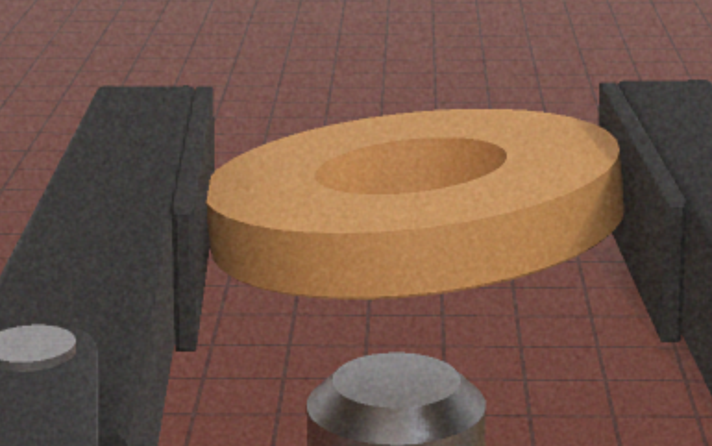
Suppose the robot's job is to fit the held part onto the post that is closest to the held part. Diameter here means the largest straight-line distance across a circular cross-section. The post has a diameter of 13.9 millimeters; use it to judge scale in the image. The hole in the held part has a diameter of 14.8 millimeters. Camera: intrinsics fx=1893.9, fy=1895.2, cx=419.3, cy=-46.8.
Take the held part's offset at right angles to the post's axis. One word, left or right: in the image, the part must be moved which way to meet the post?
left
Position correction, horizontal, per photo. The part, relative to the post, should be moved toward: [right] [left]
Left
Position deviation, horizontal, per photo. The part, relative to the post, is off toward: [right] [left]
Right
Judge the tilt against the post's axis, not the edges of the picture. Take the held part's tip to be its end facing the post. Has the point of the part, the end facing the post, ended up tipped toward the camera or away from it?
Toward the camera
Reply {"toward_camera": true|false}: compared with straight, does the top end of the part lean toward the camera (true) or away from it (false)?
{"toward_camera": false}
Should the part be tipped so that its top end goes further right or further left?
right
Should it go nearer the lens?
Yes
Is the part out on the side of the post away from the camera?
Yes
